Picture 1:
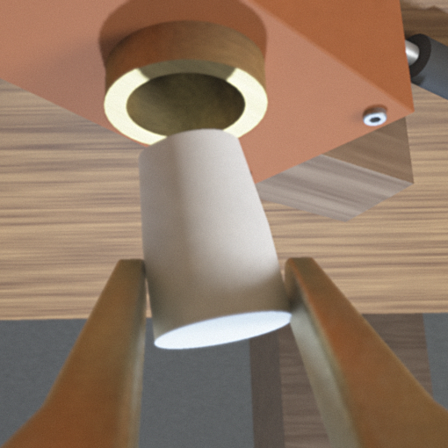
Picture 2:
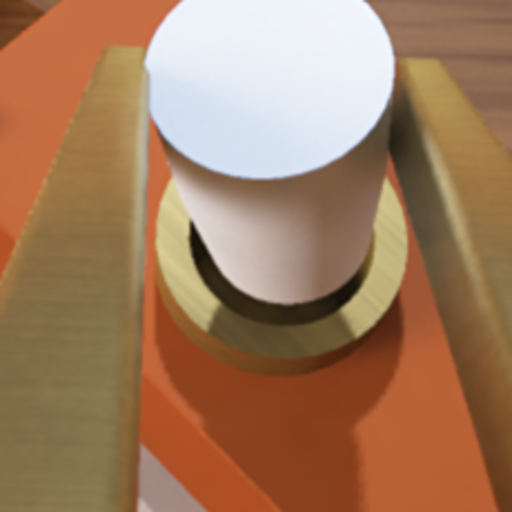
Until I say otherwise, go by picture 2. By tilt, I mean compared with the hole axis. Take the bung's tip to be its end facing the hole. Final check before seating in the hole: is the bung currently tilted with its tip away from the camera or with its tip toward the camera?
It is tilted with its tip 5° toward the camera.

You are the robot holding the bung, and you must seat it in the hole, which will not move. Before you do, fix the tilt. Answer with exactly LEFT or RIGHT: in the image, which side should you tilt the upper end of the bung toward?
RIGHT

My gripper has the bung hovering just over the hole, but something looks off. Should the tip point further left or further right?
Further left.

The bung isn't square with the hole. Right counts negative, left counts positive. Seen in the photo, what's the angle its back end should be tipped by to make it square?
-11°

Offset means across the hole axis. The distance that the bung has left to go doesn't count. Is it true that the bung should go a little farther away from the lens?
Yes

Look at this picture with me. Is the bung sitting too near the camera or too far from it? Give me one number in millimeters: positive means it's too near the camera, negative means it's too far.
+3.1 mm

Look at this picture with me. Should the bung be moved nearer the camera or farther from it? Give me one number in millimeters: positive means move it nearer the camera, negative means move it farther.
-3.1 mm
